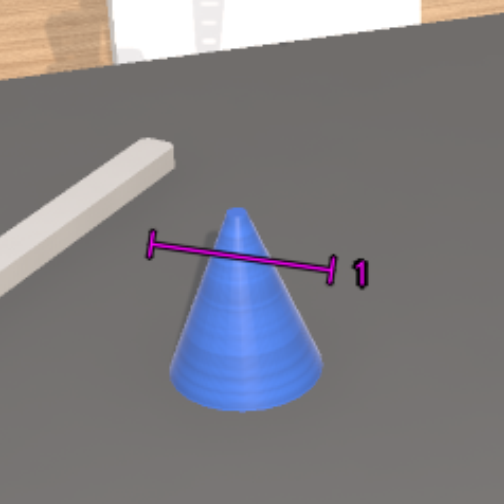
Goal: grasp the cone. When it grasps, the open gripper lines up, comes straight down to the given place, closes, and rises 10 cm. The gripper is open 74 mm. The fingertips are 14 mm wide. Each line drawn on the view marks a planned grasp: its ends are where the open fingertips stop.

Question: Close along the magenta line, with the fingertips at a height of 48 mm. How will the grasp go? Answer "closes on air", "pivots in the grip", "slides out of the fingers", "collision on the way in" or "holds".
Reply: holds
